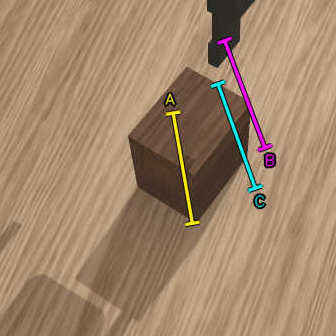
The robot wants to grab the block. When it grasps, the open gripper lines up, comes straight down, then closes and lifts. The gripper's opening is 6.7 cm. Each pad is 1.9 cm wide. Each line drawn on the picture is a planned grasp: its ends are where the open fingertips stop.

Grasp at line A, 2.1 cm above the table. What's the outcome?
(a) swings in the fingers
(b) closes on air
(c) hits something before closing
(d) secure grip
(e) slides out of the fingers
c
